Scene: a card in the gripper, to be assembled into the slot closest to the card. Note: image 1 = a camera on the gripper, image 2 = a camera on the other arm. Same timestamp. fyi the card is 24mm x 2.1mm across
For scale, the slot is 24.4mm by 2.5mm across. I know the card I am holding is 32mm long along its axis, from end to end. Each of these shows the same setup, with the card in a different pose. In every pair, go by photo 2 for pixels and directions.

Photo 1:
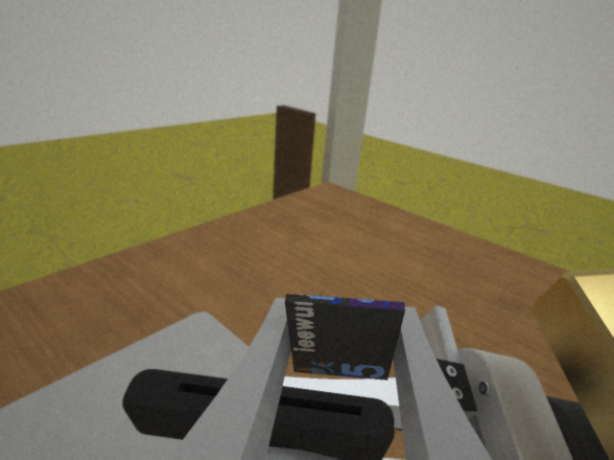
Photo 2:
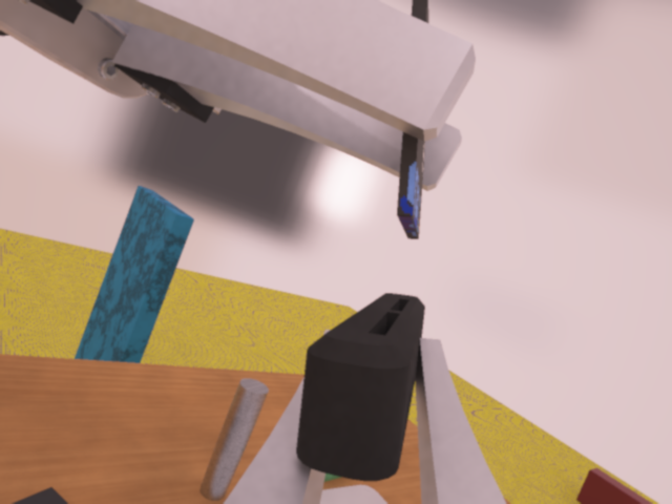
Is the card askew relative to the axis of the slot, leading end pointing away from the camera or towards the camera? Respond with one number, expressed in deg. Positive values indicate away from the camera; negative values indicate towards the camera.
-5.1
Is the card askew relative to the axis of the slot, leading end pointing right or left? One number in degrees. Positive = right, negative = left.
2.1
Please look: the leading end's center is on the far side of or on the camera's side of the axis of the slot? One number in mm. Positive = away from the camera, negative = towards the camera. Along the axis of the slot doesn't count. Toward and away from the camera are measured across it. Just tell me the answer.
-4
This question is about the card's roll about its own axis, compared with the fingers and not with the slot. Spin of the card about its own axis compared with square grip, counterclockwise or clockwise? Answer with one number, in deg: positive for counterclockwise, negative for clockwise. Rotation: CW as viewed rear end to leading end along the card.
0.0
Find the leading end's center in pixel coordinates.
[409, 229]
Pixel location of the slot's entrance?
[386, 321]
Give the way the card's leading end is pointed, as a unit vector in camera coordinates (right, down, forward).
[-0.08, 0.99, -0.09]
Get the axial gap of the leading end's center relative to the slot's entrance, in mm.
16 mm

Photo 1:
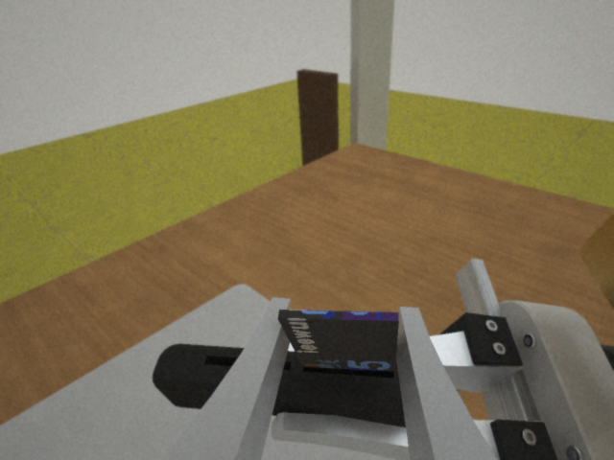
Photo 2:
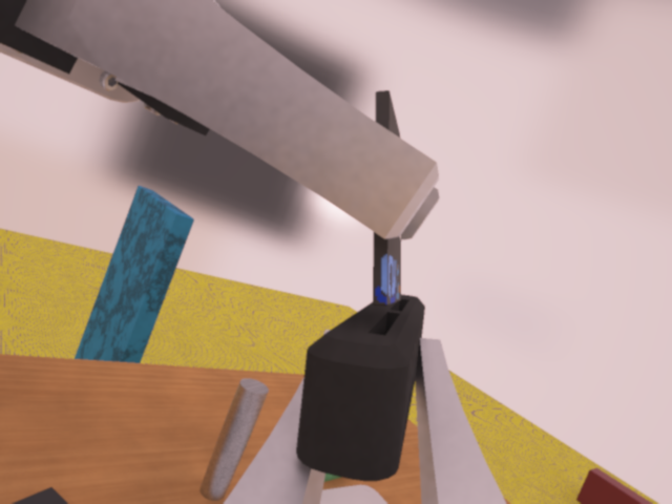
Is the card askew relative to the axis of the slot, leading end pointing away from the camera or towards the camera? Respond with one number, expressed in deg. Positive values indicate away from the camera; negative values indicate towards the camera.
-4.4
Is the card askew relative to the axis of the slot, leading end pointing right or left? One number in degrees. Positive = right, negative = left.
5.5
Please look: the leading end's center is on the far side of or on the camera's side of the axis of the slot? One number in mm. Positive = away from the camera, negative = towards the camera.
0
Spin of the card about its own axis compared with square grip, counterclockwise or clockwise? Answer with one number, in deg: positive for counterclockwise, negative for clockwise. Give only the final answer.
0.5
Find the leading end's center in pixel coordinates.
[388, 302]
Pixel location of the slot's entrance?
[386, 321]
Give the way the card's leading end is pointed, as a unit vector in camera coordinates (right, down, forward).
[-0.02, 1.00, -0.08]
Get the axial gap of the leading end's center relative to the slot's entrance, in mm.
3 mm

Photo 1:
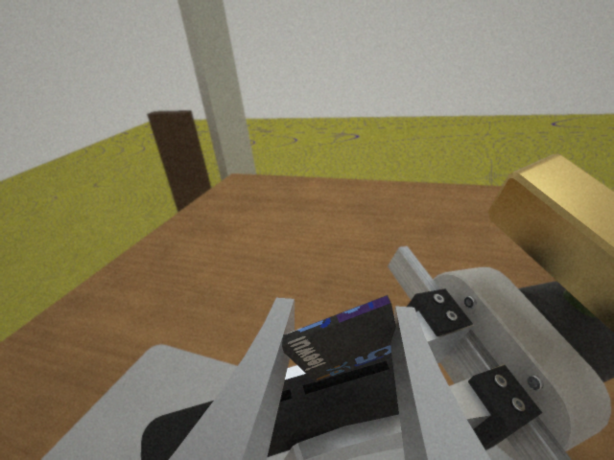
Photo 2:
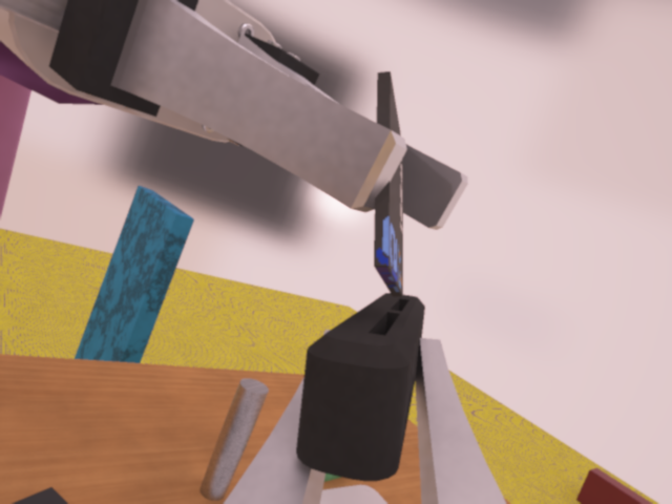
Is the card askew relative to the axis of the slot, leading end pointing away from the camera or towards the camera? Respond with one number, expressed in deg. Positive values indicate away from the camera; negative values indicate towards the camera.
-15.6
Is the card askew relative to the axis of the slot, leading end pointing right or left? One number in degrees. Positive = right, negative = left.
5.6
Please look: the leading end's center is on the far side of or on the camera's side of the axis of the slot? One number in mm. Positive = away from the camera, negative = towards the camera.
-3
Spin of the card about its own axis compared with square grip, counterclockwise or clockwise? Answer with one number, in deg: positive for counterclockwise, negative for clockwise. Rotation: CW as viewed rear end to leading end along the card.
22.3
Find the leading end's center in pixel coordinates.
[390, 284]
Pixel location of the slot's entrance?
[386, 321]
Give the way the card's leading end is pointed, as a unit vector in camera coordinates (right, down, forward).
[-0.04, 0.96, -0.27]
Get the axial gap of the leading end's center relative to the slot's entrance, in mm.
7 mm

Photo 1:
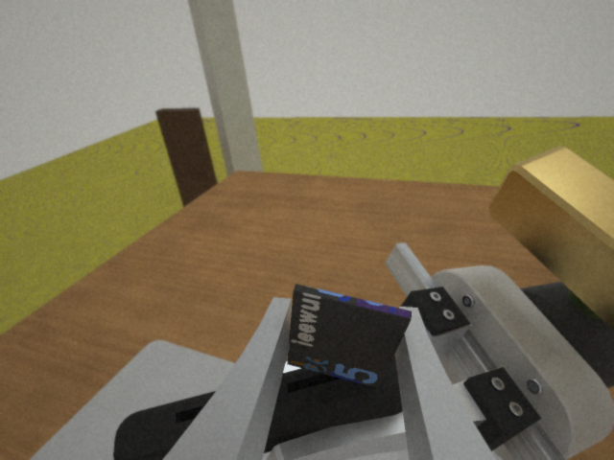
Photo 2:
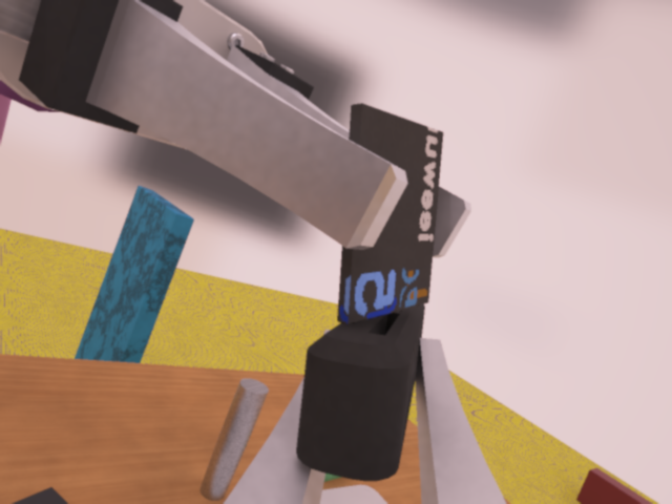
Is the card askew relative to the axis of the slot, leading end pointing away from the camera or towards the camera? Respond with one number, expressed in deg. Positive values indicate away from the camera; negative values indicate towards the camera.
6.1
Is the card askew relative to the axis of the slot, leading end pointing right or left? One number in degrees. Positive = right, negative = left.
1.7
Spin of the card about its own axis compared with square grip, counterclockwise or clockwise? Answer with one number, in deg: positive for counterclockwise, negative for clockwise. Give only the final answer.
-6.9
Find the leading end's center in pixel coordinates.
[388, 311]
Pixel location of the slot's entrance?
[386, 321]
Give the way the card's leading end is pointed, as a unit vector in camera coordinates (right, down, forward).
[-0.06, 0.99, 0.11]
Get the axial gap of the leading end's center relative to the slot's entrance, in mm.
2 mm
